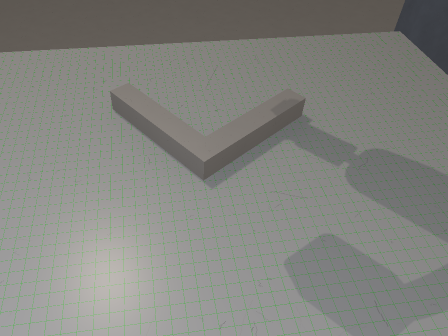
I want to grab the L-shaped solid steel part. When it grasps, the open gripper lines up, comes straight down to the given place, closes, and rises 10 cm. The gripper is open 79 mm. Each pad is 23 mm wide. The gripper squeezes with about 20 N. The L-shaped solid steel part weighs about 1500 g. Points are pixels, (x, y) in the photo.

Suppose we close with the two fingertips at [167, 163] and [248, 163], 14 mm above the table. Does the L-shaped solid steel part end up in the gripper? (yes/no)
no
